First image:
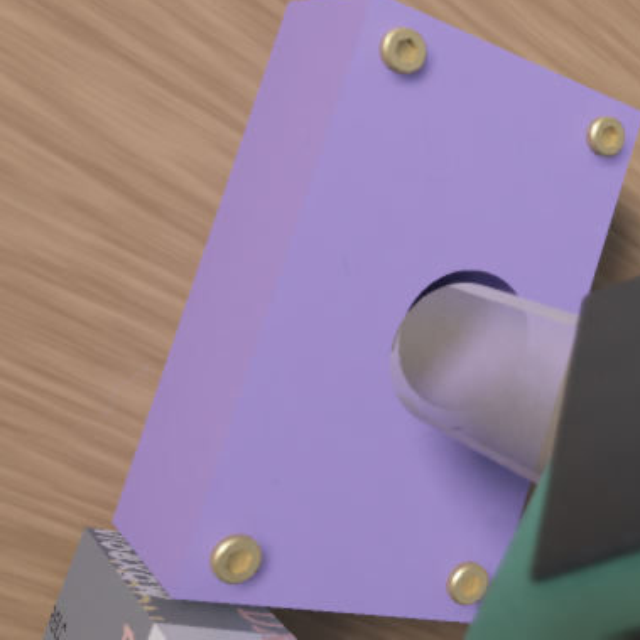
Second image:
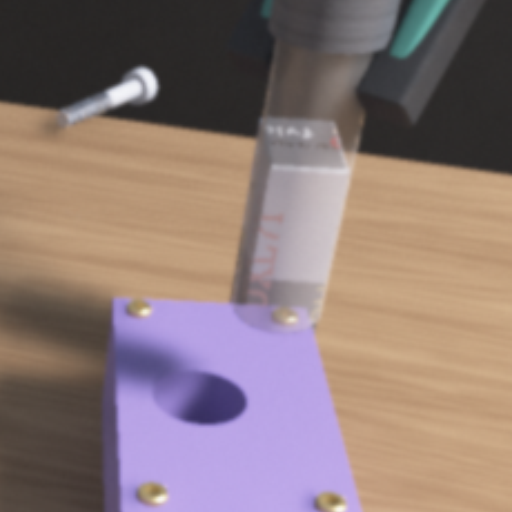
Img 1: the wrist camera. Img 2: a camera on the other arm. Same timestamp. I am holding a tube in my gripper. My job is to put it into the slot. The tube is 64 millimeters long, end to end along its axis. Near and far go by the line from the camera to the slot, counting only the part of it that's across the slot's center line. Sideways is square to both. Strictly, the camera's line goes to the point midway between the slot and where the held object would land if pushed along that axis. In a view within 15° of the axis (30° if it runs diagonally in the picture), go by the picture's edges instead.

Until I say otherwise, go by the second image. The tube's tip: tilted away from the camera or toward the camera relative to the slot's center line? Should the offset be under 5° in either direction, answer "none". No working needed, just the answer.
none

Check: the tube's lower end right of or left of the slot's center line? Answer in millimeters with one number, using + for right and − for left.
11.4

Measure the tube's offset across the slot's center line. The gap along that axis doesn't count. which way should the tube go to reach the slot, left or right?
left

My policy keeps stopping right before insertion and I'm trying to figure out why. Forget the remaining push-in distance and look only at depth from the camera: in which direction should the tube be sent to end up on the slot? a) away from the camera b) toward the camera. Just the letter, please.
b

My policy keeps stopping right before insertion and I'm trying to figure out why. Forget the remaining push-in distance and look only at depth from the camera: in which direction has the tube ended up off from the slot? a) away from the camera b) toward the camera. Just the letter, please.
a
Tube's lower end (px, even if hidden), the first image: [455, 354]
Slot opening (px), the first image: [465, 340]
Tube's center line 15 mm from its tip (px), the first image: [522, 382]
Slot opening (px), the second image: [199, 397]
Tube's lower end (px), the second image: [275, 313]
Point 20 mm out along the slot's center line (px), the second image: [213, 310]
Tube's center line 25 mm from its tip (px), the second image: [298, 192]
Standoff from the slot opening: 19.6 mm
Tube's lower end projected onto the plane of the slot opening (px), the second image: [258, 398]
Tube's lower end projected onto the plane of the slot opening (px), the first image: [383, 324]
